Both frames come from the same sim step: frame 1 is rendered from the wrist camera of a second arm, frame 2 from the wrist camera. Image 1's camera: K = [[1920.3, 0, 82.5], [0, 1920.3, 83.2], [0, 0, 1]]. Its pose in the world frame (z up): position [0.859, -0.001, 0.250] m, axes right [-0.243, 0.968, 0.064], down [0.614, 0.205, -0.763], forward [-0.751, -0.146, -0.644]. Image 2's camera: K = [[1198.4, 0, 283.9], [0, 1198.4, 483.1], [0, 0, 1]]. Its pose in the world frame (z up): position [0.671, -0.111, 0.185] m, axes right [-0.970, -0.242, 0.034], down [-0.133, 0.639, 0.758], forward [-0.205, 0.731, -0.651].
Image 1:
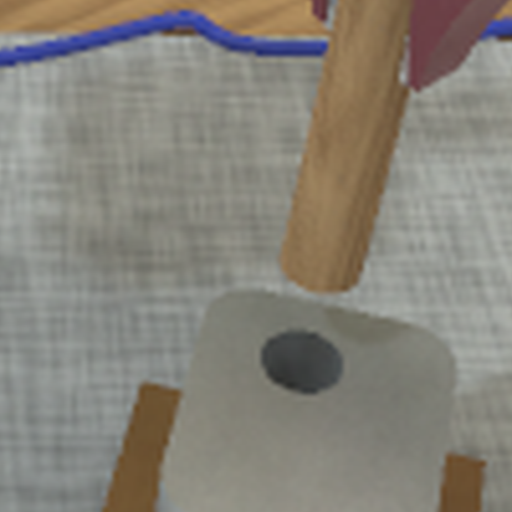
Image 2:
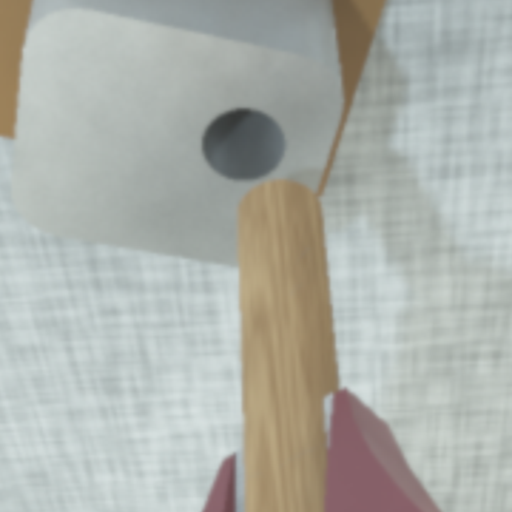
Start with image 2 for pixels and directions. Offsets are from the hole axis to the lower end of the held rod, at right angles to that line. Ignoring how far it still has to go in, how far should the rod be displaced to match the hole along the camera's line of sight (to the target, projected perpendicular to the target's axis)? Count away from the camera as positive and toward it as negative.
-1.1 mm

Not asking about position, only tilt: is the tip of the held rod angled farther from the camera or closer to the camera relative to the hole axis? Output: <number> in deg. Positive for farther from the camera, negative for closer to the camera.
-2
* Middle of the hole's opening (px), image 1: (302, 361)
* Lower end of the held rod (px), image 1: (318, 272)
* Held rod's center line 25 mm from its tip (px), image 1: (347, 155)
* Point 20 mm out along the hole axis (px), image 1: (320, 274)
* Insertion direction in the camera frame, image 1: [-0.06, 0.76, 0.64]
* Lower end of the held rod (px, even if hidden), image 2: (279, 207)
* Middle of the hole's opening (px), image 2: (243, 145)
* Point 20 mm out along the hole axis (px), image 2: (245, 222)
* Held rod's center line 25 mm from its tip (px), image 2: (286, 321)
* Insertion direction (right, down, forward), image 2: [-0.03, -0.76, 0.65]
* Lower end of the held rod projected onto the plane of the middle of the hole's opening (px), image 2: (276, 150)
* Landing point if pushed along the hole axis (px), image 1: (305, 337)
